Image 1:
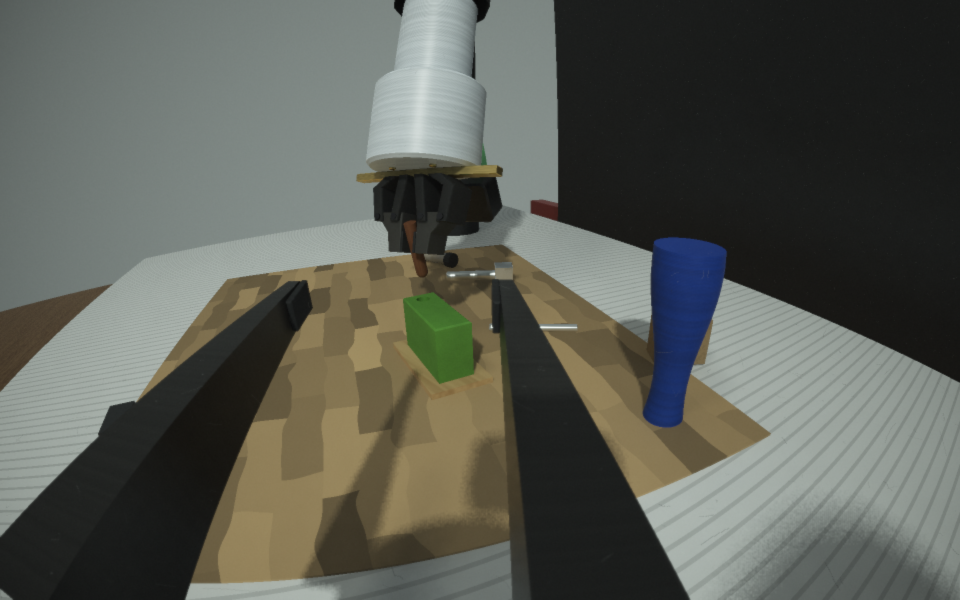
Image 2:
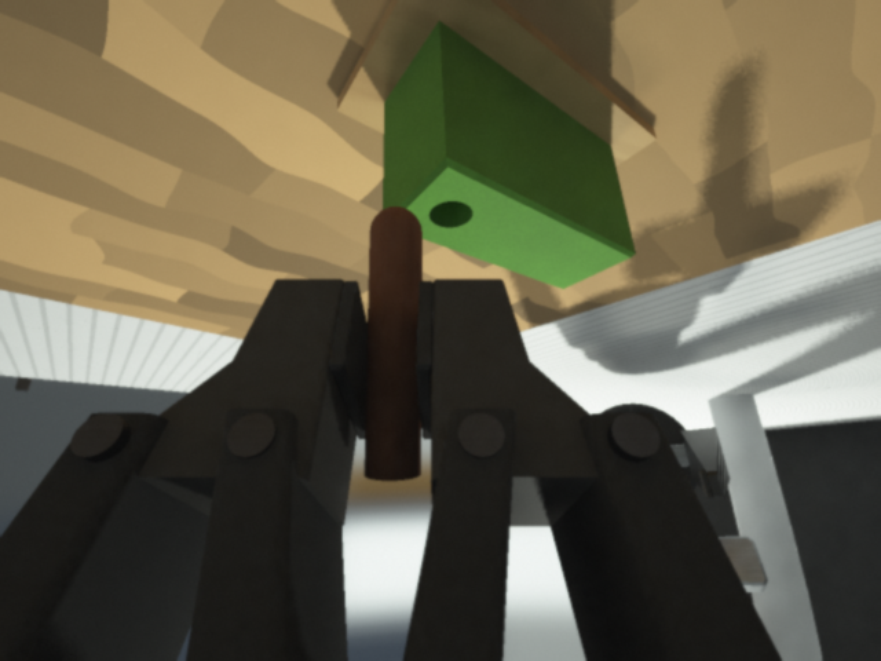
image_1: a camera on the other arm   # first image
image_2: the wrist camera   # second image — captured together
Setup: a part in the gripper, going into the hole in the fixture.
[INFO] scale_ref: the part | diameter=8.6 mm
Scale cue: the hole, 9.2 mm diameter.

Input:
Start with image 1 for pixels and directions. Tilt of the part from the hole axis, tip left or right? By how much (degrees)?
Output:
Right, 9 degrees
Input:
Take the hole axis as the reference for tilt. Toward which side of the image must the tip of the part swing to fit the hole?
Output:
Left
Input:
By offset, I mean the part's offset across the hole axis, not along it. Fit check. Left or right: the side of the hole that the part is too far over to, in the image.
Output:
Right
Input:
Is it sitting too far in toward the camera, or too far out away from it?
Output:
Too far out away from it
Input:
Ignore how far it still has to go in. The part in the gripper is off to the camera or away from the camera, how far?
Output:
Away from the camera, 18.6 mm.
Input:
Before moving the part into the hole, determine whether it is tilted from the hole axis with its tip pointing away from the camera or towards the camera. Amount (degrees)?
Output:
Away, 9 degrees
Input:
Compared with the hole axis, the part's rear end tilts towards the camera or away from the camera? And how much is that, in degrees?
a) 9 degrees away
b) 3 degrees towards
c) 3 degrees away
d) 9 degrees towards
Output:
d
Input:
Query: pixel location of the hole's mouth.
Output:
(423, 299)
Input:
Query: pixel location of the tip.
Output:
(423, 276)
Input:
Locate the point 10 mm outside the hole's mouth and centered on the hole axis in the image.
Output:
(422, 285)
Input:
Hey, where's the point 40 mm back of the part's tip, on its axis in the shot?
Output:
(410, 225)
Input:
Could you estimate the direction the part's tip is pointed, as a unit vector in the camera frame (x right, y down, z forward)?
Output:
[0.16, 0.84, 0.52]
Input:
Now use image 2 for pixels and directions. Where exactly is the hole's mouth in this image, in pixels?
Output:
(450, 215)
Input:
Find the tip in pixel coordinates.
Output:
(396, 209)
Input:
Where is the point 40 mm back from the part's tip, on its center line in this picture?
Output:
(393, 460)
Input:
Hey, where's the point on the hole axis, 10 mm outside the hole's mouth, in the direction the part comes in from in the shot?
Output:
(453, 256)
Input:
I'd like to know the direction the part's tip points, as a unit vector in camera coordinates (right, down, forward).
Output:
[0.00, -0.99, 0.13]
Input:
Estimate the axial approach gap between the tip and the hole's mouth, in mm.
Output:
10.0 mm
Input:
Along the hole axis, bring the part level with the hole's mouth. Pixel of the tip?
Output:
(396, 160)
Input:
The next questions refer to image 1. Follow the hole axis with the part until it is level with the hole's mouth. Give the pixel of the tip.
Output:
(424, 289)
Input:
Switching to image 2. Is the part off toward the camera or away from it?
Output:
toward
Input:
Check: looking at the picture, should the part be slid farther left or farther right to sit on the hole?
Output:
Farther right
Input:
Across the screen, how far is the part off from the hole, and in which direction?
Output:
10.0 mm to the left
